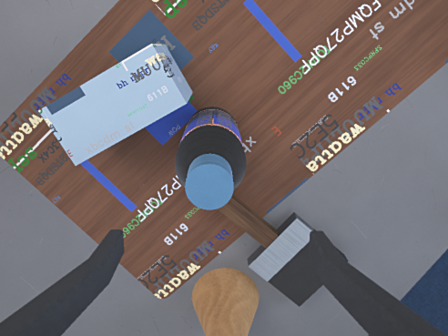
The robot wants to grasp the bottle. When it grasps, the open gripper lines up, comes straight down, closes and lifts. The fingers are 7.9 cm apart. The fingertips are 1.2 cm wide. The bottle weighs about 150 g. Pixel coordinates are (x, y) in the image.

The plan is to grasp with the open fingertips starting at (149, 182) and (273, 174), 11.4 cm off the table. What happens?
It's held firmly, and lifts cleanly.
